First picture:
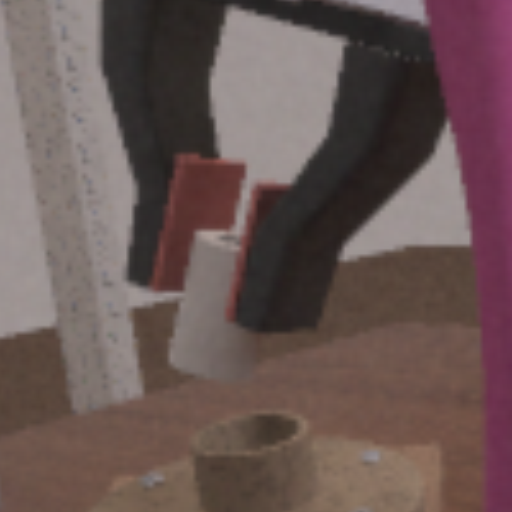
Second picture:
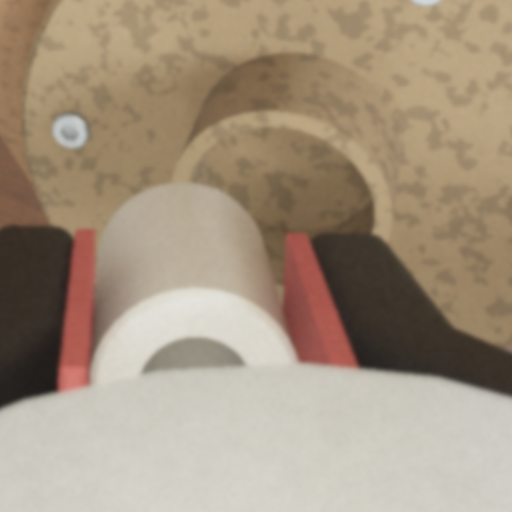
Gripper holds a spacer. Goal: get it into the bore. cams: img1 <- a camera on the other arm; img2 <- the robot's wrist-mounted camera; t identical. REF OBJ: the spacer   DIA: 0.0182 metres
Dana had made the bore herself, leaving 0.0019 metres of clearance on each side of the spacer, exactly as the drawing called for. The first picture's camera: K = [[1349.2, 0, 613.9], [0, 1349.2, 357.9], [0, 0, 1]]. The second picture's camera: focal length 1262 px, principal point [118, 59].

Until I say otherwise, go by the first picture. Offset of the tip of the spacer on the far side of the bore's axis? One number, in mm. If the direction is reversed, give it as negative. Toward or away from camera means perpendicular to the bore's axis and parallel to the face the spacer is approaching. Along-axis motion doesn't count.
6.5
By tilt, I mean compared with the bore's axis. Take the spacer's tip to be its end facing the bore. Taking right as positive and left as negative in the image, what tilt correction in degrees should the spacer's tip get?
21°
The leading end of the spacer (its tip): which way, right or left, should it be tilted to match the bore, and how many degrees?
Right, 21°
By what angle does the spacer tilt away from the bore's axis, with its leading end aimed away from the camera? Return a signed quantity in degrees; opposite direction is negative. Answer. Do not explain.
-1
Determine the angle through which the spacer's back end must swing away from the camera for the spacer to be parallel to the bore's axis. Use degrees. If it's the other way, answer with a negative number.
-1
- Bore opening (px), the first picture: [249, 433]
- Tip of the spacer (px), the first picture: [211, 367]
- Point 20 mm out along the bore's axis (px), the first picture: [234, 346]
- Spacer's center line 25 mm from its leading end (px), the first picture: [235, 258]
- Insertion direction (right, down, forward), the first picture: [0.07, 0.94, 0.32]
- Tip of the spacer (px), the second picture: [181, 262]
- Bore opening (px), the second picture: [279, 208]
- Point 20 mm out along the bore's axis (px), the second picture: [249, 315]
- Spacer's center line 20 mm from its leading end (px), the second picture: [190, 344]
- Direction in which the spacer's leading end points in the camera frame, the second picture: [0.01, -0.22, 0.98]
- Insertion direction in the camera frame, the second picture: [0.26, -0.45, 0.86]
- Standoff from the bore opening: 14.3 mm
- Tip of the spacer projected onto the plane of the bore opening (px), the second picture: [207, 191]
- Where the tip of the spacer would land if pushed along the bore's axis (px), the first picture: [222, 428]
